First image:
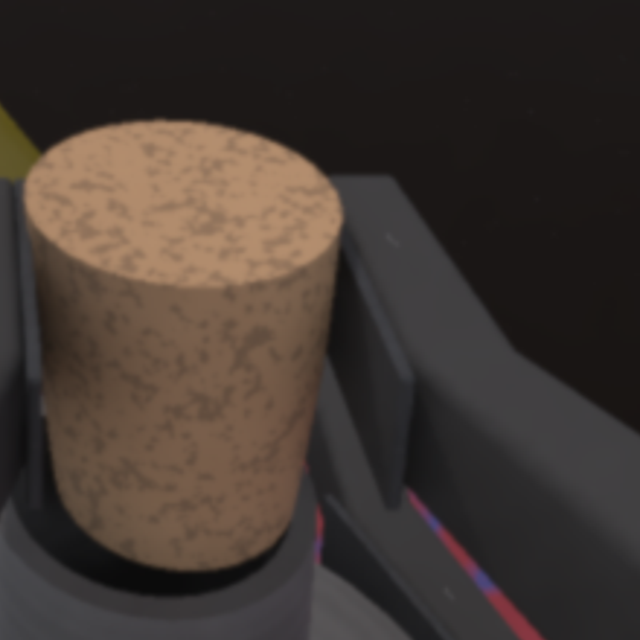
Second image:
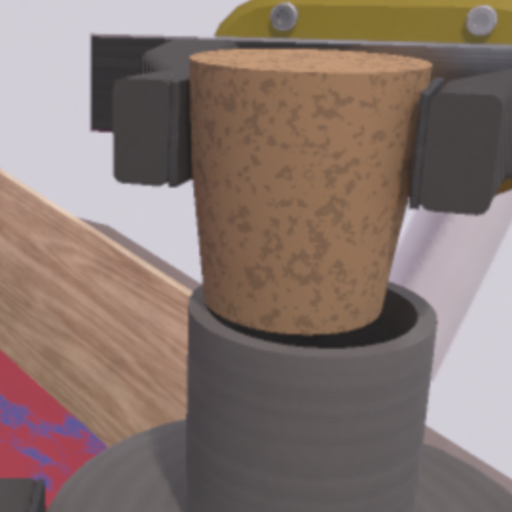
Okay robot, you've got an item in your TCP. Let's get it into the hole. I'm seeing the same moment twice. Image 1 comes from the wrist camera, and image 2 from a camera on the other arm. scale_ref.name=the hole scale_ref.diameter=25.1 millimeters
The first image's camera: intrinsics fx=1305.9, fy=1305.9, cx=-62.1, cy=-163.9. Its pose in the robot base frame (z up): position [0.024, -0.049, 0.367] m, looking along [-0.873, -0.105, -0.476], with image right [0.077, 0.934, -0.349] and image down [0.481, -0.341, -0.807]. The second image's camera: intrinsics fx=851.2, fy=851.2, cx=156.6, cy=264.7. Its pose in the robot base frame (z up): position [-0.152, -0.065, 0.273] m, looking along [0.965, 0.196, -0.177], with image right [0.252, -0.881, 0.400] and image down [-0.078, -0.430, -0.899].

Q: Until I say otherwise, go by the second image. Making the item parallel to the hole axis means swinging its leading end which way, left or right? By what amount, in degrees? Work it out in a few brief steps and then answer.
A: Leading end at [291, 299]
20 mm back along its center line: [302, 134]
If it were straight, that would be at [300, 134]
The difference has a component of 2.2 px right
At about 8.95 px/mm, that's 2.2 / 8.95 = 0.2 mm
Its rear end leans asin(0.2 / 20) = 1° that way, so its leading end points left
=> right, 1°

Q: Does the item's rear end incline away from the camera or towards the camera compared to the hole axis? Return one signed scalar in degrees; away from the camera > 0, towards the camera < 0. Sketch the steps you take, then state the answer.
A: Leading end at [291, 299]
20 mm back along its center line: [302, 134]
If it were straight, that would be at [300, 134]
The difference has a component of 0.1 px towards the camera
At about 1.55 px/mm, that's 0.1 / 1.55 = 0.1 mm
Its rear end leans asin(0.1 / 20) = 0° that way
=> 0
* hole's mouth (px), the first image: [148, 483]
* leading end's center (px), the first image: [173, 475]
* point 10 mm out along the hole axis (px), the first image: [151, 388]
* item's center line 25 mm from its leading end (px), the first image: [178, 229]
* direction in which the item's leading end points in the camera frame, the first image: [0.03, 0.96, 0.26]
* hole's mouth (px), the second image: [310, 305]
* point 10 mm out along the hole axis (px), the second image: [315, 225]
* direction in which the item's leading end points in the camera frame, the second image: [-0.02, 0.94, 0.33]
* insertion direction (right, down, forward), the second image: [0.00, 0.95, 0.32]
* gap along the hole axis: 0.6 mm
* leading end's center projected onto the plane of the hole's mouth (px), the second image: [290, 303]
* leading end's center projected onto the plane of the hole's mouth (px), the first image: [173, 481]

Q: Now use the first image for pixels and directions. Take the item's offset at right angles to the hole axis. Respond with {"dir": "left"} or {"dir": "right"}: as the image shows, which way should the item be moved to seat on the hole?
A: {"dir": "left"}

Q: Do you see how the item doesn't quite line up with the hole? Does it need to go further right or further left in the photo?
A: It needs to go further left.
